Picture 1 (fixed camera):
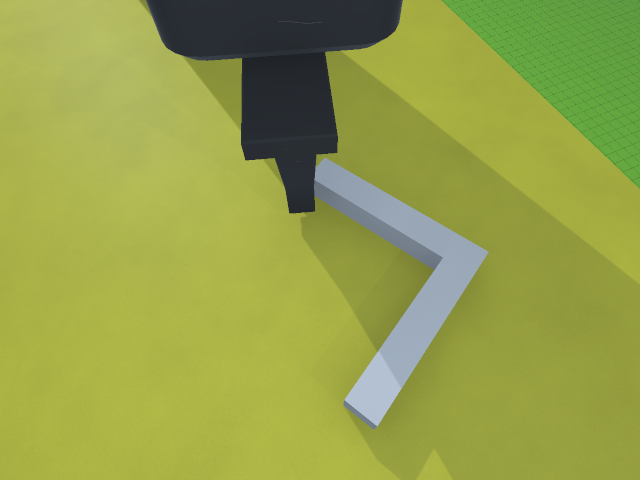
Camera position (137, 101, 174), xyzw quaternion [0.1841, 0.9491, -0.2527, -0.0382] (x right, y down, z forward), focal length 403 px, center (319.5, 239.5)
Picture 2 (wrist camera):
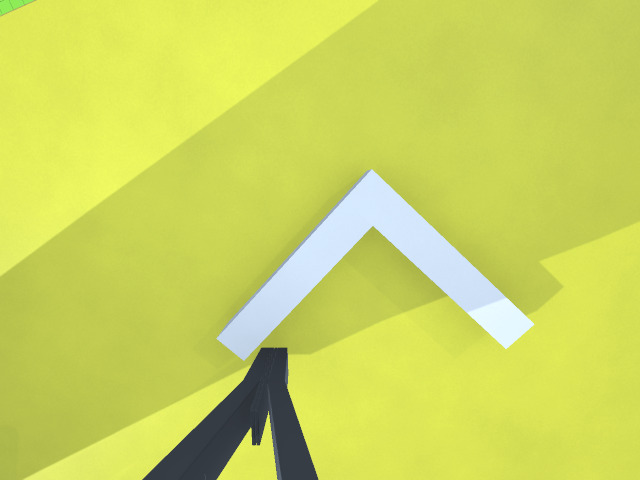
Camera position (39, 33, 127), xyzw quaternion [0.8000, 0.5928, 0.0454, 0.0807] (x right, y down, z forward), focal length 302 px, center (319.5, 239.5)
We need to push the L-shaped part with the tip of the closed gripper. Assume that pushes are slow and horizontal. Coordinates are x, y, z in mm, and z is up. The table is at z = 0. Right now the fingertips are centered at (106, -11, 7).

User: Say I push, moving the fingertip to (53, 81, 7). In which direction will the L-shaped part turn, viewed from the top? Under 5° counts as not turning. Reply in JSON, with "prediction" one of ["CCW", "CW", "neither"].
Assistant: {"prediction": "neither"}
